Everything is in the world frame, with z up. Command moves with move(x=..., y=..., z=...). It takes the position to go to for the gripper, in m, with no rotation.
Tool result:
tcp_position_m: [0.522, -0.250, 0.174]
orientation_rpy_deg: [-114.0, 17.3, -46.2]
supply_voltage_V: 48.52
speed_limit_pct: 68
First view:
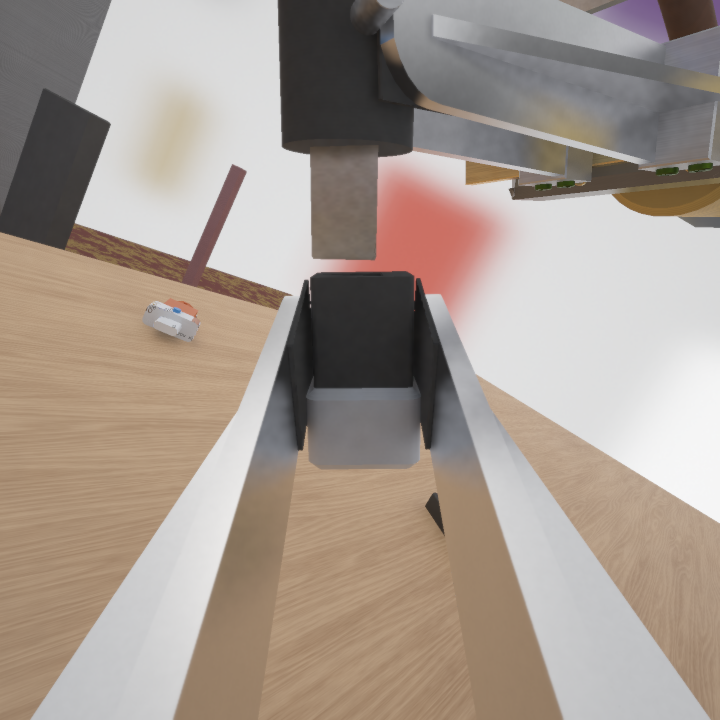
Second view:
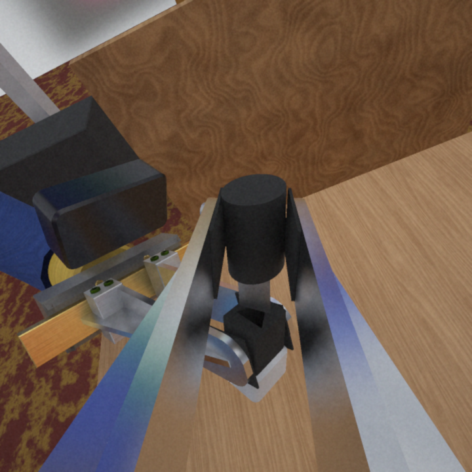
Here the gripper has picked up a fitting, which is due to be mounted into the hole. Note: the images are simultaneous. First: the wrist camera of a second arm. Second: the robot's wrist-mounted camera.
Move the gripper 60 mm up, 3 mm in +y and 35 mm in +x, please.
move(x=0.557, y=-0.247, z=0.234)
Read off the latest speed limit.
68%
